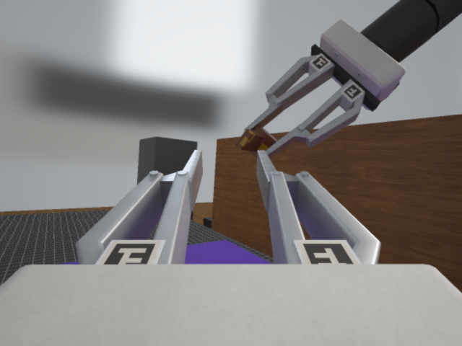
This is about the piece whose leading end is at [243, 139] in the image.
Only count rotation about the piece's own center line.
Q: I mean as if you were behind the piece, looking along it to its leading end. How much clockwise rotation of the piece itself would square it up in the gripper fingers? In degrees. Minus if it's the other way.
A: -8
